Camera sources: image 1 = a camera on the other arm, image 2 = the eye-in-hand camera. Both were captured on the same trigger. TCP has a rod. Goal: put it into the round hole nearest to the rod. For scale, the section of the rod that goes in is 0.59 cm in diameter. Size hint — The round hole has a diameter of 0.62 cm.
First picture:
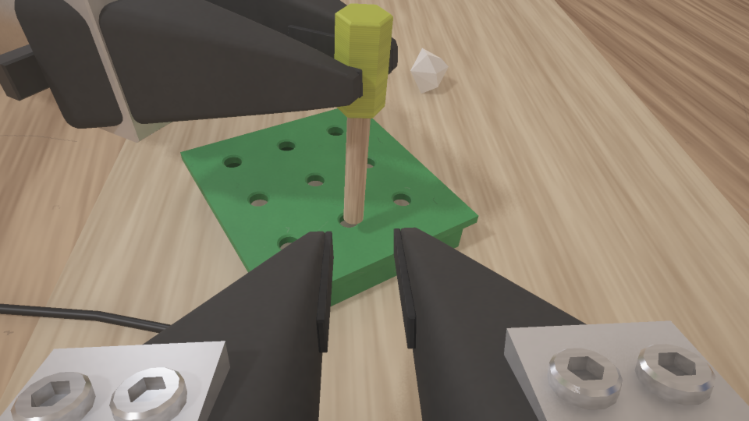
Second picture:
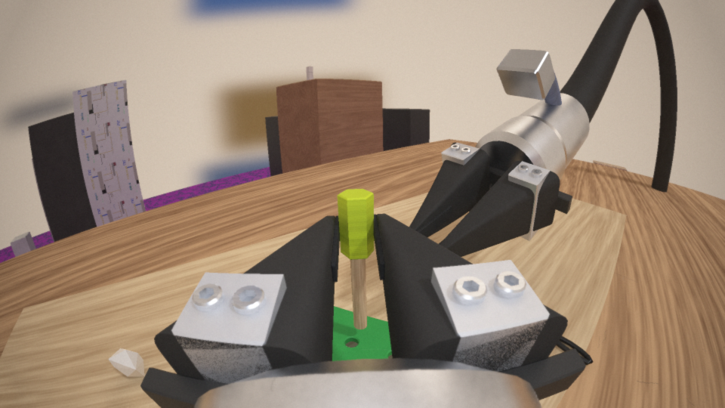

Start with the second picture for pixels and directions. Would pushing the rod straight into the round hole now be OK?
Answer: No. Shift the rod 0.45 cm to the left and 0.40 cm nearer to the camera. Then guide it straight in.
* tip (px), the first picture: [353, 217]
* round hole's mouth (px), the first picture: [348, 219]
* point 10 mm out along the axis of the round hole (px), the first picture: [350, 195]
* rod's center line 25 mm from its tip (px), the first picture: [357, 149]
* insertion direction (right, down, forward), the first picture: [-0.07, 0.73, 0.68]
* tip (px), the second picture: [360, 324]
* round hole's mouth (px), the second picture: [351, 341]
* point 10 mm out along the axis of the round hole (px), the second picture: [350, 326]
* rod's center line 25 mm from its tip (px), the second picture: [358, 280]
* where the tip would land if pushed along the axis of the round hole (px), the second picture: [360, 335]
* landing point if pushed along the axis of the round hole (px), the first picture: [352, 232]
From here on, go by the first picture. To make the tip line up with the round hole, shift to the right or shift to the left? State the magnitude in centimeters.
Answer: left, 0.14 cm
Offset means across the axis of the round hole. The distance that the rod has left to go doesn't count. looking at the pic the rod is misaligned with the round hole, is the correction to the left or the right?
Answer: to the left
